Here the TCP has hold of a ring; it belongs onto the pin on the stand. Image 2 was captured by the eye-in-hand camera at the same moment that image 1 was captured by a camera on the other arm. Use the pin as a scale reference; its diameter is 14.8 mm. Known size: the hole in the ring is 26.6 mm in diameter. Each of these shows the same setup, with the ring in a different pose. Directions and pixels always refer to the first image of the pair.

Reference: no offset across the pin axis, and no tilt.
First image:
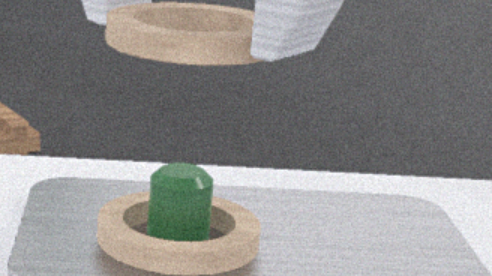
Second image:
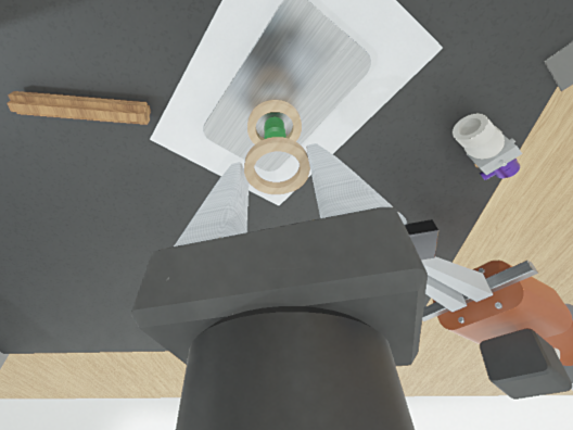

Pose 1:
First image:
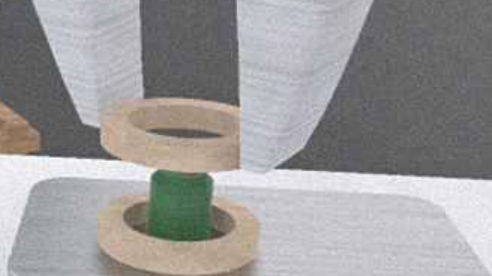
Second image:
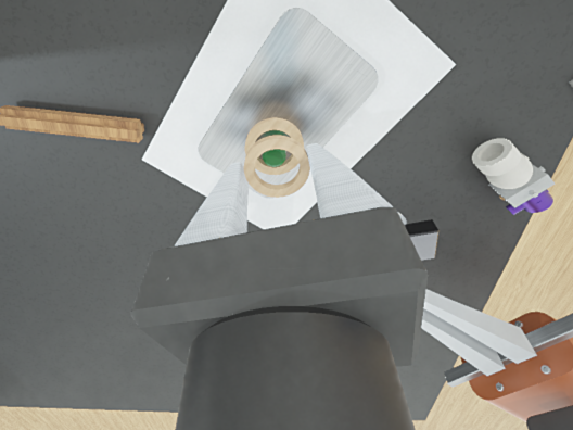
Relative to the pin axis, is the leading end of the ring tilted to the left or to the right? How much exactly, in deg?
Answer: 0°
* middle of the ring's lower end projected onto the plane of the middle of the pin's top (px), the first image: [182, 173]
